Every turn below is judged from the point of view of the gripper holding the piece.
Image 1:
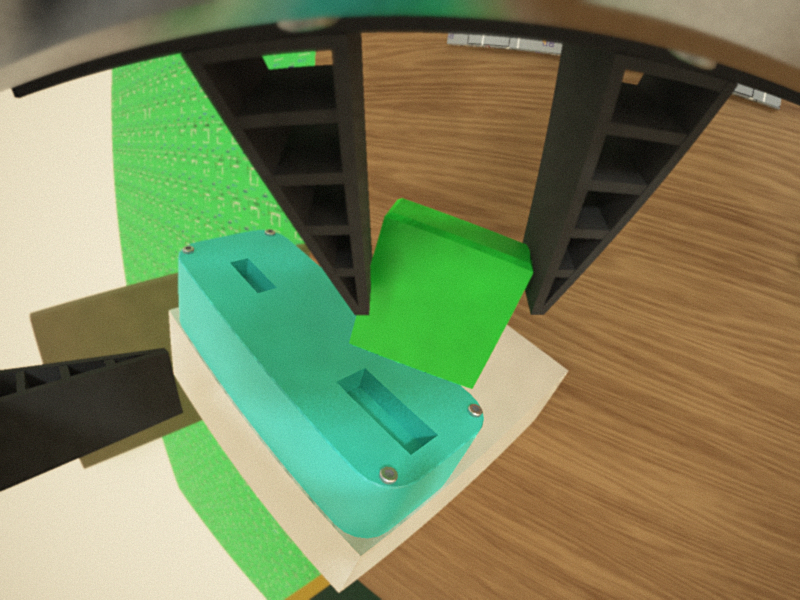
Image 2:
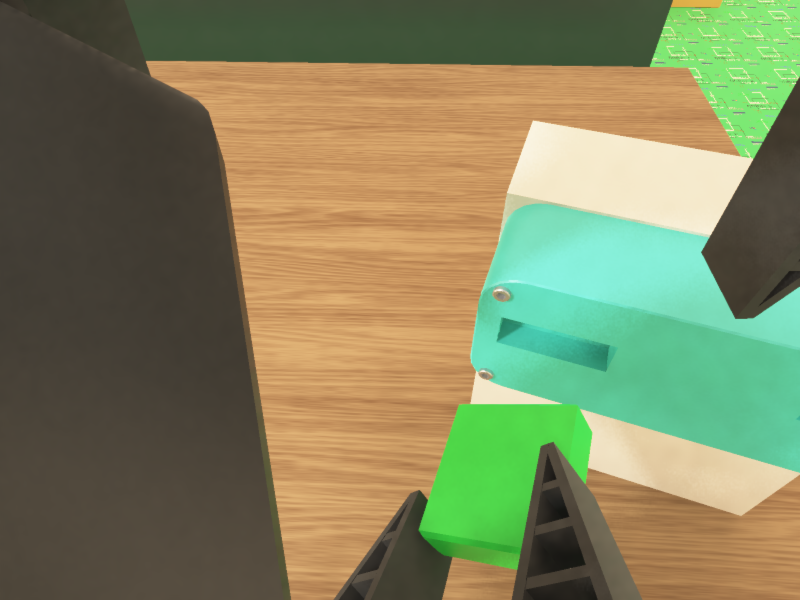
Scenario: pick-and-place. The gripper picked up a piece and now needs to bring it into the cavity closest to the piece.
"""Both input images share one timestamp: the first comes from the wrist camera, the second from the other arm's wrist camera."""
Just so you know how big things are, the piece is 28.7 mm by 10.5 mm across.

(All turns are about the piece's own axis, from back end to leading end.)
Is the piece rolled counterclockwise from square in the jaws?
no
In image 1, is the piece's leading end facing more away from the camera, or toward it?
away
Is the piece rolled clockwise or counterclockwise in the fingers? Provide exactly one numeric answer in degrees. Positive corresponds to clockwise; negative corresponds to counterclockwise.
+14
